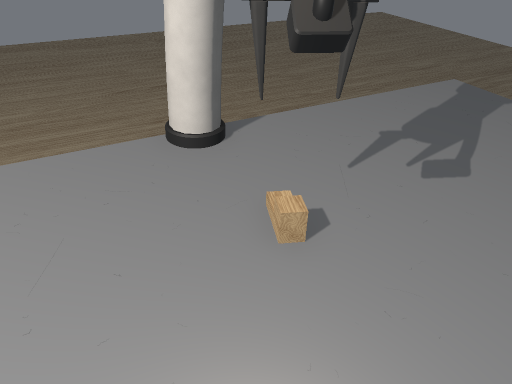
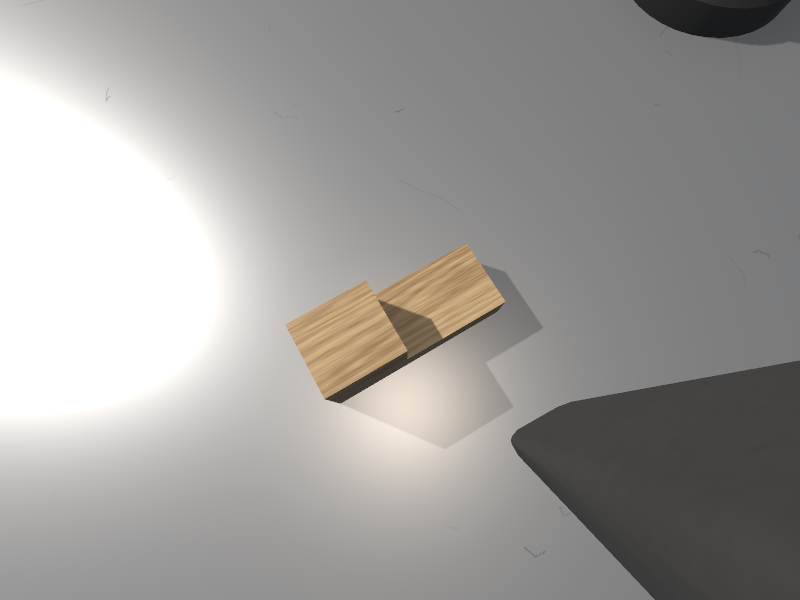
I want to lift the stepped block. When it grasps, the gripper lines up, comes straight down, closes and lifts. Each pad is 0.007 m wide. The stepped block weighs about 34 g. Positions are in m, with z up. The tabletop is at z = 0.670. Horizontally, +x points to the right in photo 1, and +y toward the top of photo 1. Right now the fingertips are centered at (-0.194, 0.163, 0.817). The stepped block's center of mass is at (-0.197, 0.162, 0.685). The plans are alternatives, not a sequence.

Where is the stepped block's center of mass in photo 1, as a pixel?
(286, 214)

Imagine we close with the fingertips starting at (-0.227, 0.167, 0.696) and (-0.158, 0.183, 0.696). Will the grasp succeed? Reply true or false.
false

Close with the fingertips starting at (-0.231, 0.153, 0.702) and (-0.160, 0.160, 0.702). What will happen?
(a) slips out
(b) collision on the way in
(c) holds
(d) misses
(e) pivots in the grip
c

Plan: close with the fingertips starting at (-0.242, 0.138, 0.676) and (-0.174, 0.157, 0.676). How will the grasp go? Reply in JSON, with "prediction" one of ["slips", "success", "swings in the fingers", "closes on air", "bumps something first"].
{"prediction": "success"}

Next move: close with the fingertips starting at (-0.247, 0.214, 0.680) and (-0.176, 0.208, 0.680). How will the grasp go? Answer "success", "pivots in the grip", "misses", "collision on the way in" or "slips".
slips

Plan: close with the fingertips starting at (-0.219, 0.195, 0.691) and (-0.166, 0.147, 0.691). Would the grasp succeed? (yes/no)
no
